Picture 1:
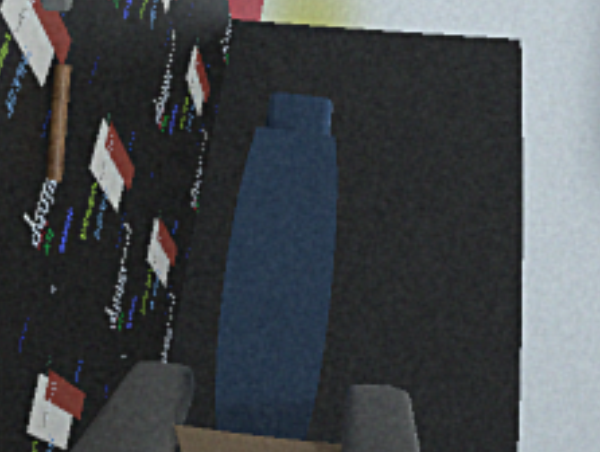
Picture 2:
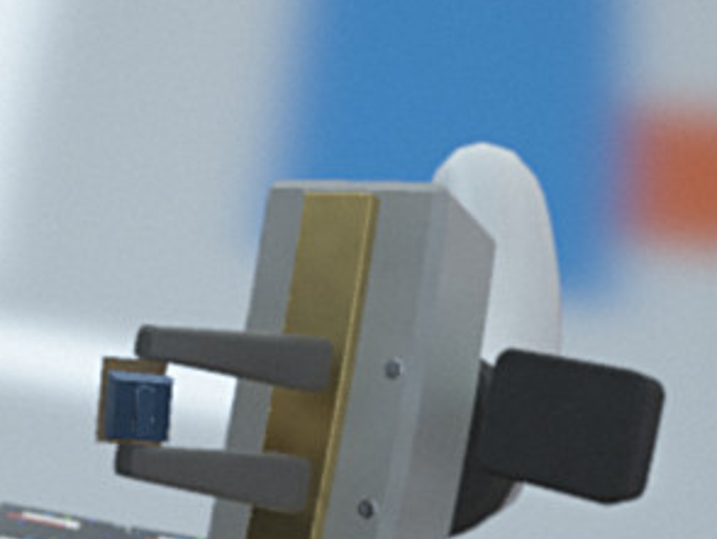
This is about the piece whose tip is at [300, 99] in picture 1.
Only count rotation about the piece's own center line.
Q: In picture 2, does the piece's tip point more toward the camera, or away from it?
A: toward
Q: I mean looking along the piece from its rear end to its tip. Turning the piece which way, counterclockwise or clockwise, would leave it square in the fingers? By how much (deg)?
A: counterclockwise, 5 degrees
